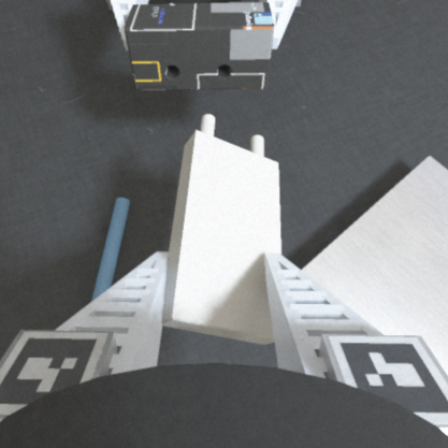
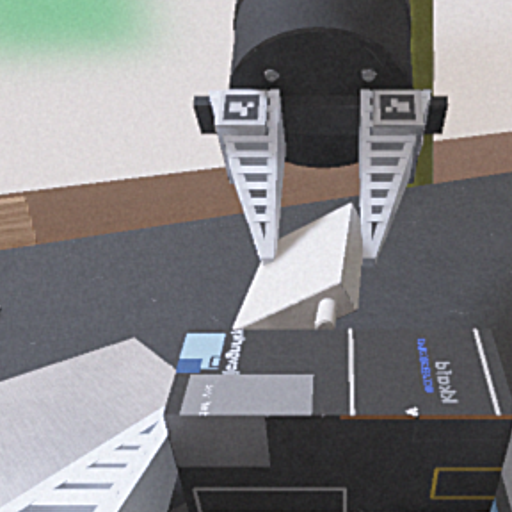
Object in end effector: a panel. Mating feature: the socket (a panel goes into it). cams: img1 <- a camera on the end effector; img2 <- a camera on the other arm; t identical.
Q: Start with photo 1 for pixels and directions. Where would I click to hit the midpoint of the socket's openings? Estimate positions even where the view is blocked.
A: [198, 72]

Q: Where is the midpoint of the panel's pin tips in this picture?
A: [233, 128]

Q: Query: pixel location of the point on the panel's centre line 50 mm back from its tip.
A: [226, 251]

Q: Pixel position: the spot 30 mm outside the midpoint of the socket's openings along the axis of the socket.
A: [195, 117]

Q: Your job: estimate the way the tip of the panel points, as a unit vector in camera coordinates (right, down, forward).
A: [0.08, -0.84, 0.54]

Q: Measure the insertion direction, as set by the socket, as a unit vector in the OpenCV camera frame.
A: [0.02, -0.74, 0.67]

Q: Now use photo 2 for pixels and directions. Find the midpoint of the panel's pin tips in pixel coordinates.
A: [287, 345]

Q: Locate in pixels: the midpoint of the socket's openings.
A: [344, 394]

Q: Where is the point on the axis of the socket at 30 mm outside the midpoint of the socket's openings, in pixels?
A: [343, 305]

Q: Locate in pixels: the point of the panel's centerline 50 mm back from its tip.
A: [309, 262]

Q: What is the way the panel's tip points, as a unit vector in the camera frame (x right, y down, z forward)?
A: [-0.07, 0.49, -0.87]

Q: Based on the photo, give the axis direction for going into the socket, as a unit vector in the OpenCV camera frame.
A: [0.00, 0.62, -0.78]

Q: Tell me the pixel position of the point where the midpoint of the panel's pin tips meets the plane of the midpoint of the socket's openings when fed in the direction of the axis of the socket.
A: [278, 423]

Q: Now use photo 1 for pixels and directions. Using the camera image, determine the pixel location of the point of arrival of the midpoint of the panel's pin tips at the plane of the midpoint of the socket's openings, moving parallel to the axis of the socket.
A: [231, 90]

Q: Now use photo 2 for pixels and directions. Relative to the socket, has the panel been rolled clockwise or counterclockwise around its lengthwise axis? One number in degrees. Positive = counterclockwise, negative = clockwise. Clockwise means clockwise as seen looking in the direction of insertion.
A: -29

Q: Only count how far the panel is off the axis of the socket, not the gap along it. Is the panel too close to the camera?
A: No.

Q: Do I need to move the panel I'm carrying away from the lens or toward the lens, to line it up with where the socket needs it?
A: I need to move it toward the lens.

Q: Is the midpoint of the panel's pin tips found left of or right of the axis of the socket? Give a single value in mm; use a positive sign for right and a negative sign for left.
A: -13.5

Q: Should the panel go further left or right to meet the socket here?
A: right

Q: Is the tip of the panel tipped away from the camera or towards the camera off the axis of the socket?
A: towards

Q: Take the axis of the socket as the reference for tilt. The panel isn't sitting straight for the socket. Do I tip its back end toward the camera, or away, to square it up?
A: Toward

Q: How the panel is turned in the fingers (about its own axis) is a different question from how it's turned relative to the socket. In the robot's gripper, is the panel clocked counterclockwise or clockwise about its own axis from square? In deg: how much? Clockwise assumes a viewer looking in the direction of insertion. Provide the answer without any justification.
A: clockwise, 28°

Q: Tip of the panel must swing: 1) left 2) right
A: 2

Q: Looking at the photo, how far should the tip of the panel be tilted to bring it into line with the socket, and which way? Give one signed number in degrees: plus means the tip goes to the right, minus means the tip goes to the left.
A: 4°

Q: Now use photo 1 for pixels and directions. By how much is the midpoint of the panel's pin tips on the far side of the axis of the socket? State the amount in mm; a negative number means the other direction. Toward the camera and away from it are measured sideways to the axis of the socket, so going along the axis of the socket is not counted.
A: 8.7

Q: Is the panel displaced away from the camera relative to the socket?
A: Yes

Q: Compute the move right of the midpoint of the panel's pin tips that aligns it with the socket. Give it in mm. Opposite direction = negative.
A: -14.2

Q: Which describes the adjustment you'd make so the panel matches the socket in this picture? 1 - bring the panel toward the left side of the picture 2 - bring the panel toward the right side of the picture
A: 1
